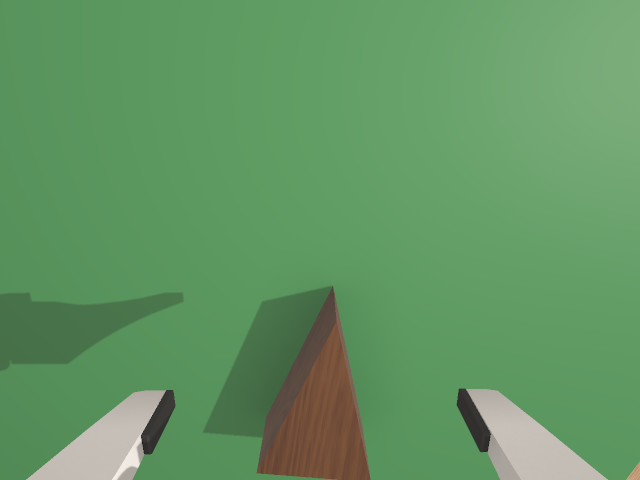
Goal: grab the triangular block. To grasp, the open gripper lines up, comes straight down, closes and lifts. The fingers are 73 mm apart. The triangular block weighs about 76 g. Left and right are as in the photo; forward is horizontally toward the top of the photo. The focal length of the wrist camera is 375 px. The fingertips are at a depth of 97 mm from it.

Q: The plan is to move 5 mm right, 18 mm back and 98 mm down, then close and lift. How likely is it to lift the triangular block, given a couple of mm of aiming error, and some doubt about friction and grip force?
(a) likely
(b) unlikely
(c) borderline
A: c
